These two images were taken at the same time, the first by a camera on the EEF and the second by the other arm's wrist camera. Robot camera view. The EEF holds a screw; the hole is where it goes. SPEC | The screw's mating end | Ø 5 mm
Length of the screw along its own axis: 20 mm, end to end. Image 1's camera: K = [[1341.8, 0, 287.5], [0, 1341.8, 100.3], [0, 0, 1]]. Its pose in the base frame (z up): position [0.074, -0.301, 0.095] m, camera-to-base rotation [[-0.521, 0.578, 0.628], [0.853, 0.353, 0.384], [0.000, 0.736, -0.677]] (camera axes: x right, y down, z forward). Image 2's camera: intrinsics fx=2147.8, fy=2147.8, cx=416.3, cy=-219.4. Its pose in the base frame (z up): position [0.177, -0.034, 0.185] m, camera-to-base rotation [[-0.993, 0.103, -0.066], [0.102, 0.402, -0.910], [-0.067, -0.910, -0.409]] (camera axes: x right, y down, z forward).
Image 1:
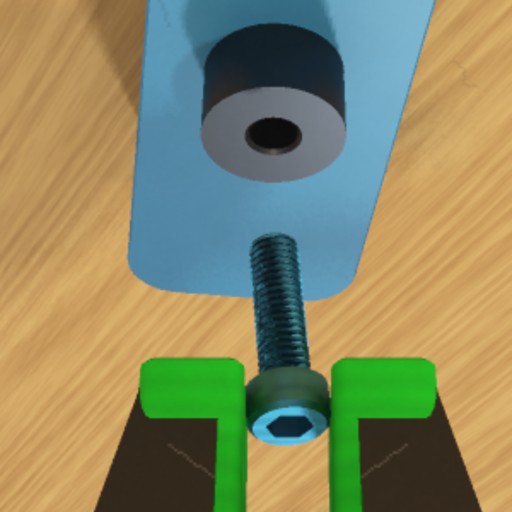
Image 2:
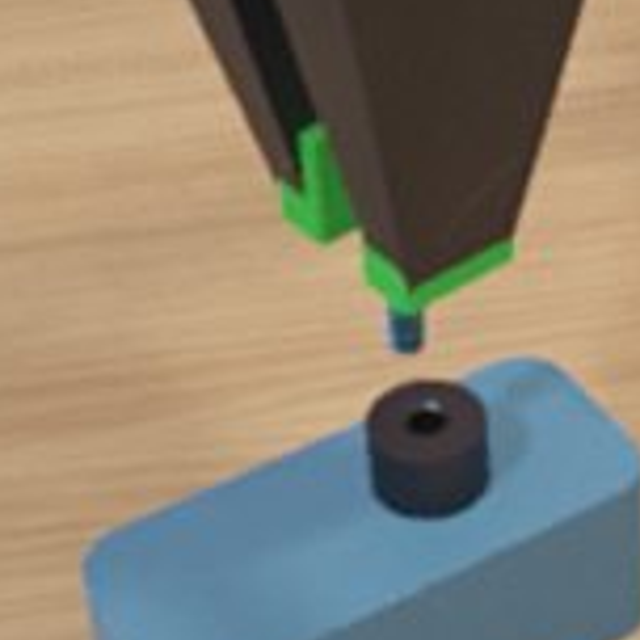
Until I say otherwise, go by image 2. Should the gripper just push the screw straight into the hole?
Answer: No. Tilt the screw's rear end 3 degrees left and 3 degrees to the far side, pivoting on its tip. Move the screw 1.6 mm right and 1.2 mm to the far side. Then slide it straight in.
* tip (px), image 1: (273,246)
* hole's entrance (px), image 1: (273,136)
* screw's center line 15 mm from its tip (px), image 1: (285,376)
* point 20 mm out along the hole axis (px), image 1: (272,293)
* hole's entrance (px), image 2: (425,419)
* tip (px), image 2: (406,343)
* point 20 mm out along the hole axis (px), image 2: (415,289)
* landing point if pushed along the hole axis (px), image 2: (413,426)
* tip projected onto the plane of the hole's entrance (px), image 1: (274,148)
